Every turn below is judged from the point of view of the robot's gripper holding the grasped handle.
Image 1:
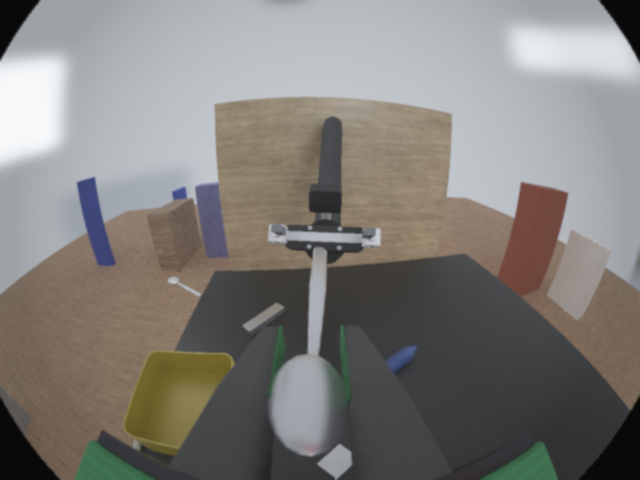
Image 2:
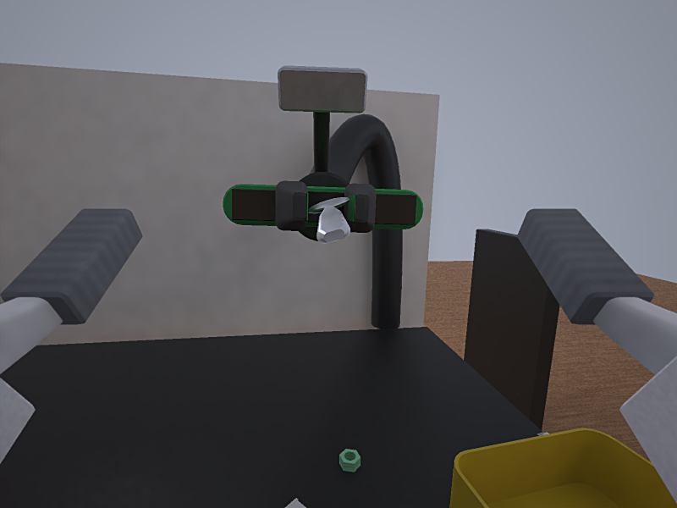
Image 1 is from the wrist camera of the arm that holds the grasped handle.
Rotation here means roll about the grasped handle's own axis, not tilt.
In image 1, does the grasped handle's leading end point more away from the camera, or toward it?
Away
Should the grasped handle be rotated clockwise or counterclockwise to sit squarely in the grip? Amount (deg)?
18 degrees counterclockwise
